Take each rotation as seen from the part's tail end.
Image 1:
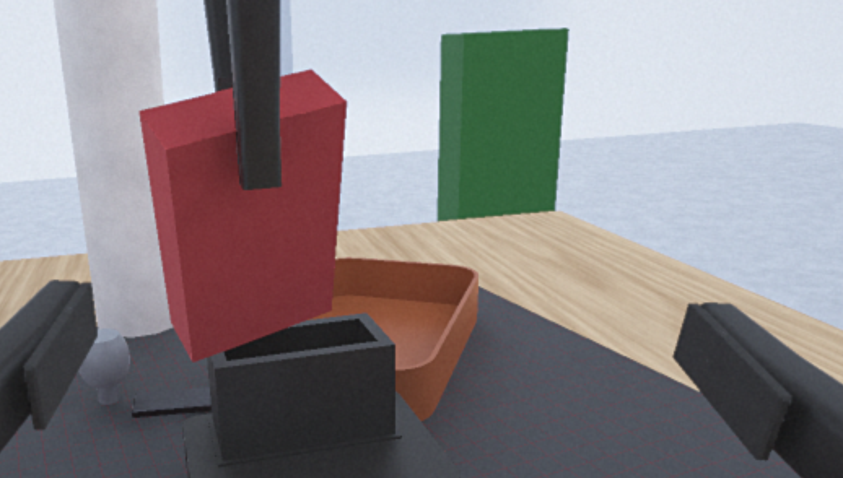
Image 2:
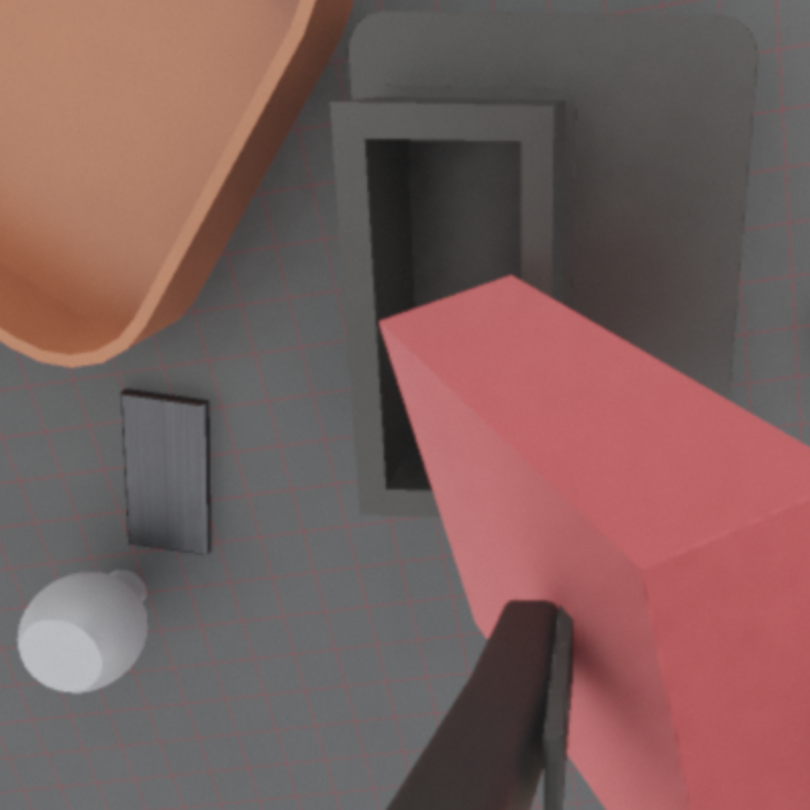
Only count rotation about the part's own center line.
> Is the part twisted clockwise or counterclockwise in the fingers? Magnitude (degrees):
Counterclockwise, 14°
